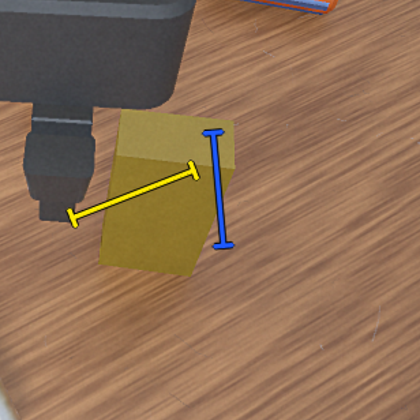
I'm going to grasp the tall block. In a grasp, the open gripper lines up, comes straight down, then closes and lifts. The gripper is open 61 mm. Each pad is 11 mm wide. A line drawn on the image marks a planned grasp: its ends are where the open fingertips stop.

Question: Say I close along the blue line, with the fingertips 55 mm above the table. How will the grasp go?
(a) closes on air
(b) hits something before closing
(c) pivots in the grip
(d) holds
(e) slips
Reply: d
